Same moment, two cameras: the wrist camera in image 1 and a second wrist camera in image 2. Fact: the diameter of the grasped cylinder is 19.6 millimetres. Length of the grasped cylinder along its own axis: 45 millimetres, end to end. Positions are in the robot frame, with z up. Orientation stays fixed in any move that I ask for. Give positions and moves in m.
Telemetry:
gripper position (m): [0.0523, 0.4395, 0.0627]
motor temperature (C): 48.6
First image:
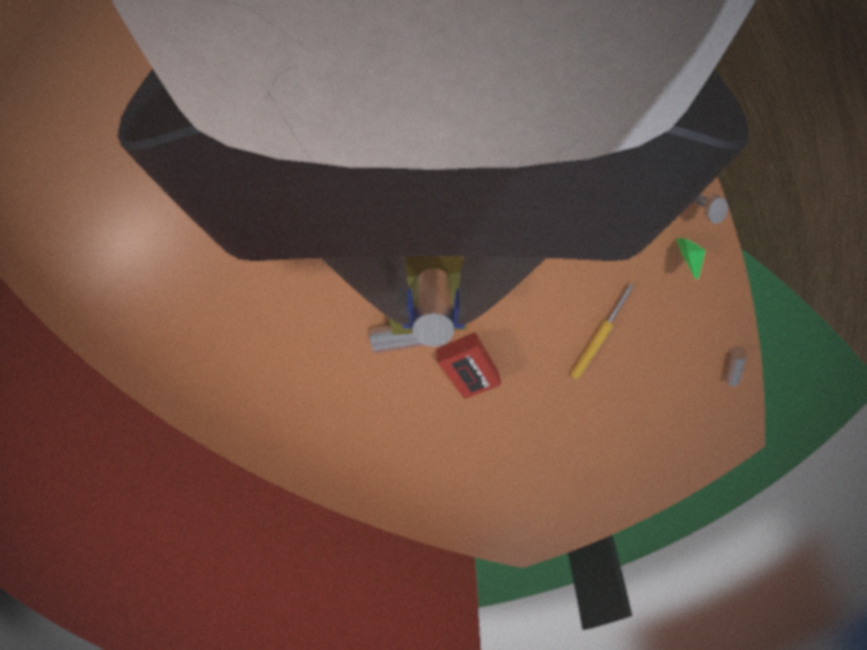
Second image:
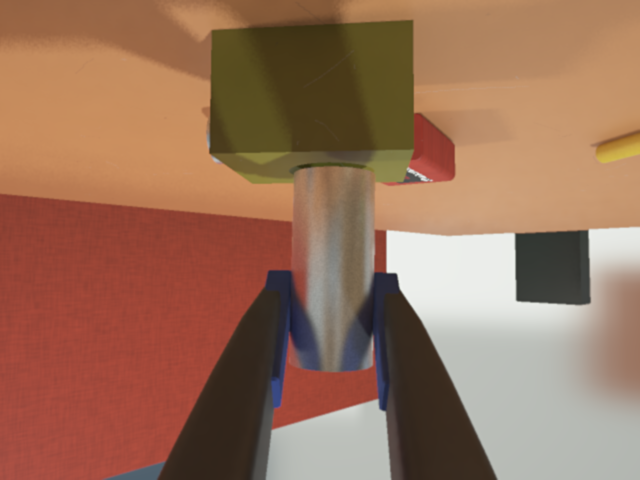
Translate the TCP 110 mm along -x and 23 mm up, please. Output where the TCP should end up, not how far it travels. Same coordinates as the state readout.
[-0.0577, 0.4395, 0.0857]
